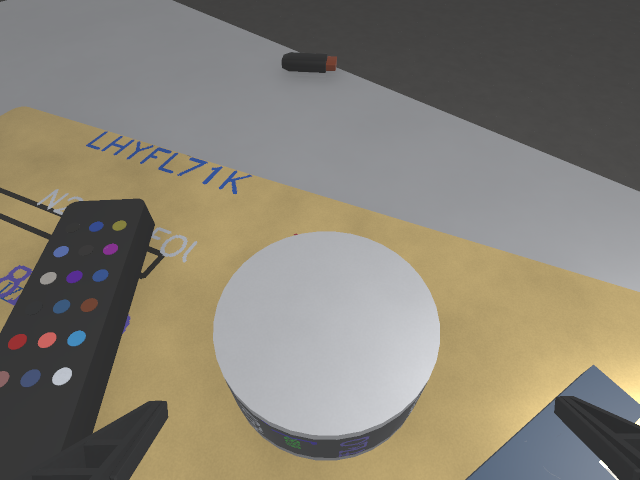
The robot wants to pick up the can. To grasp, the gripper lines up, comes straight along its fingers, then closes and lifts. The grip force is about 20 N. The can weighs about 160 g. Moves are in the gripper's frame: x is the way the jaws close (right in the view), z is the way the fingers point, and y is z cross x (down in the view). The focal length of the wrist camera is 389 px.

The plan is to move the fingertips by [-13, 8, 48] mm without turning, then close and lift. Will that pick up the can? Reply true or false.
true

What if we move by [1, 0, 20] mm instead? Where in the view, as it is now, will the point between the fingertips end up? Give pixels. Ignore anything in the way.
[355, 368]

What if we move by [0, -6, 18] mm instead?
[354, 353]

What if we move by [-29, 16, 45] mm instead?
[272, 377]

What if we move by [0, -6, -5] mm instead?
[363, 395]

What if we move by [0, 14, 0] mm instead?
[360, 454]

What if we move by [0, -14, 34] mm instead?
[350, 310]

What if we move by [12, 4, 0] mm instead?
[408, 421]

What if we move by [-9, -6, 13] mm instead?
[325, 360]
